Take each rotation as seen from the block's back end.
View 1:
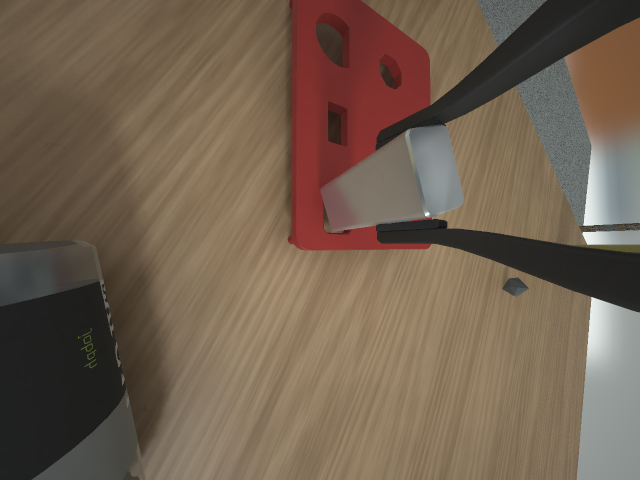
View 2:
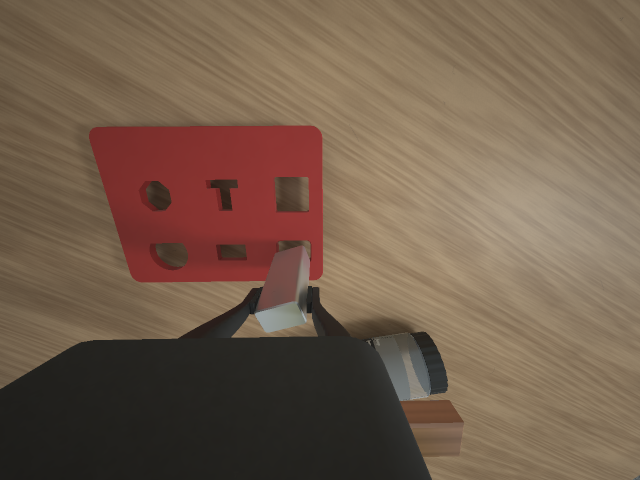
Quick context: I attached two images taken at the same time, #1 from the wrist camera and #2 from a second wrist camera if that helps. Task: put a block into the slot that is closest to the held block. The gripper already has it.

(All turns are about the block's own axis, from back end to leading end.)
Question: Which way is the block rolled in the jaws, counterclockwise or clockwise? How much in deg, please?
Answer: Counterclockwise, 17°
